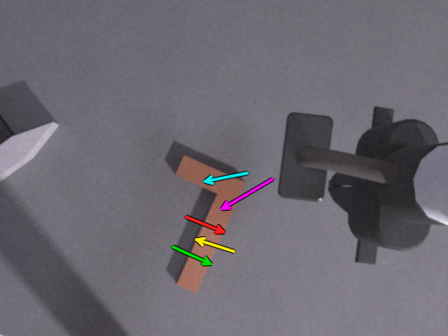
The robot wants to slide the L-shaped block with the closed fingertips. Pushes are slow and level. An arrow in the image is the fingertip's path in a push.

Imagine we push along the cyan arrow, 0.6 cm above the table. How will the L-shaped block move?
It slides, and turns counterclockwise by about 15° (seen from above).
